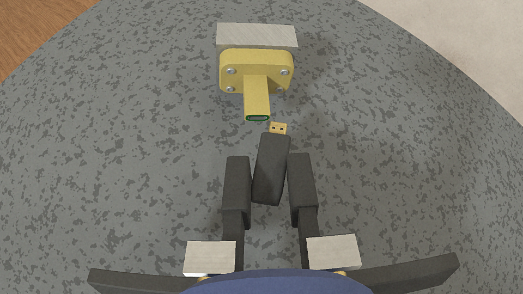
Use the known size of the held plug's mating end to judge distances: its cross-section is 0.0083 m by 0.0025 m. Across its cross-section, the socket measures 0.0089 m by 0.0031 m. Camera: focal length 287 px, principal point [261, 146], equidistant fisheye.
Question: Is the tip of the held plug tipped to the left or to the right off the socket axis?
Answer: Right
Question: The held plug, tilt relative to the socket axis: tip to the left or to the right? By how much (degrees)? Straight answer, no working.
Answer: 14 degrees right
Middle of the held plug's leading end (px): [278, 123]
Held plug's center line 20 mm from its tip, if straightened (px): [283, 163]
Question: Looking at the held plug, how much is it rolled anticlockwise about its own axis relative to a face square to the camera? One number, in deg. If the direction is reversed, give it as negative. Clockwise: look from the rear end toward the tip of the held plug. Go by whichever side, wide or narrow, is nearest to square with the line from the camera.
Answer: 4
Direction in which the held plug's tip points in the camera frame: [0.18, -0.92, 0.35]
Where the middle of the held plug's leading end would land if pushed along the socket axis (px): [278, 116]
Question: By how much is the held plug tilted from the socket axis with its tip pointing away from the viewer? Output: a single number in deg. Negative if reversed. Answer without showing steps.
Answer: -3
